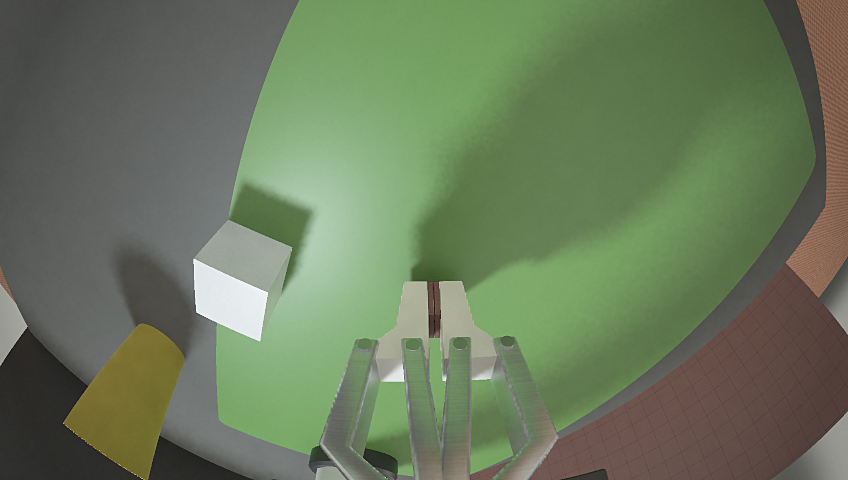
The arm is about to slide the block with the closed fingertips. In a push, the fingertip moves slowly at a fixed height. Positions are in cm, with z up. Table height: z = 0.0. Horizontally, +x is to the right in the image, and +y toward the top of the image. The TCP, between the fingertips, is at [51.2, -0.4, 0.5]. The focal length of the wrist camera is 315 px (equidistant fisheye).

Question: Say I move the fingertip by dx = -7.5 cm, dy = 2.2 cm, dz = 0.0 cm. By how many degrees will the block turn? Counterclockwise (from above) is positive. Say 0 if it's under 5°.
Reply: 49
